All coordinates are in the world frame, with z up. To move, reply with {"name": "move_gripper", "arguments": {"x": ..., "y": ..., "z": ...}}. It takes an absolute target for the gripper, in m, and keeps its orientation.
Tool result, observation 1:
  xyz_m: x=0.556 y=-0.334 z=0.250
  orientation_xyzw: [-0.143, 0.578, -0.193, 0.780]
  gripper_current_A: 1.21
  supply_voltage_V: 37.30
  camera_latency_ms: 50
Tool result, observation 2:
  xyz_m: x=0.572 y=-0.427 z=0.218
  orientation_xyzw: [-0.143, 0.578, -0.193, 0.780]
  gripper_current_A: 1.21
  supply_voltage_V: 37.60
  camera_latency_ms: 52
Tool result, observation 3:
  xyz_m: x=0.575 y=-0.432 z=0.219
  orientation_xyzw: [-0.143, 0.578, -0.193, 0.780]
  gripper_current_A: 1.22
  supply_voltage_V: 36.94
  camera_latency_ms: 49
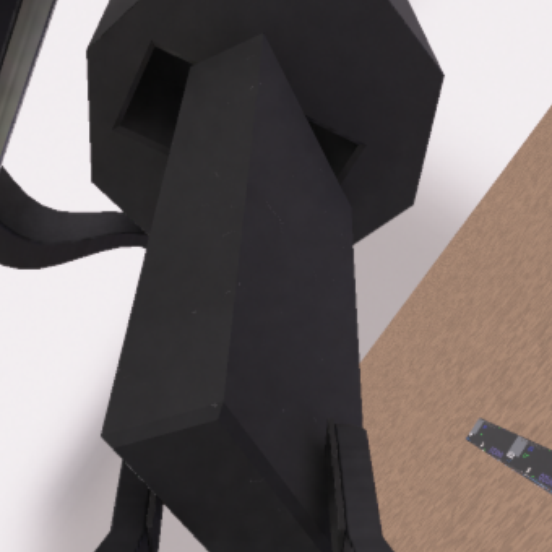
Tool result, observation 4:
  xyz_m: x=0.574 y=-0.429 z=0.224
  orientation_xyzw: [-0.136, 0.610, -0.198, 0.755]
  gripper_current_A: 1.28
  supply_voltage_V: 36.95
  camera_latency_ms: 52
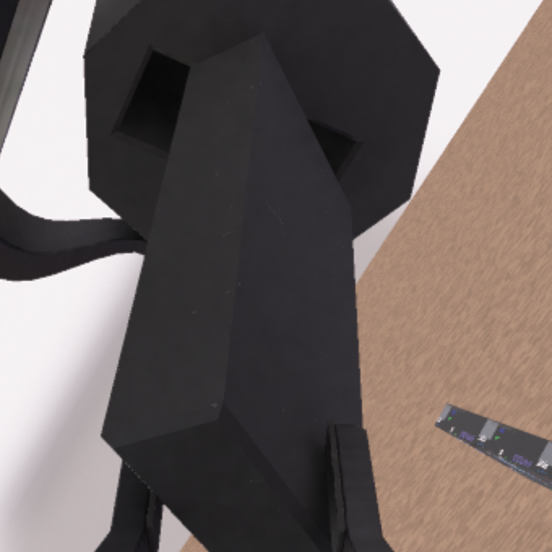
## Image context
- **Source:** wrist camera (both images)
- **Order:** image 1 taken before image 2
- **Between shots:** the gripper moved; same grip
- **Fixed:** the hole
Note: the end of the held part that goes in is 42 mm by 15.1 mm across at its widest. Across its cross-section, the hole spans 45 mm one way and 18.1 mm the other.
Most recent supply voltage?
36.95 V
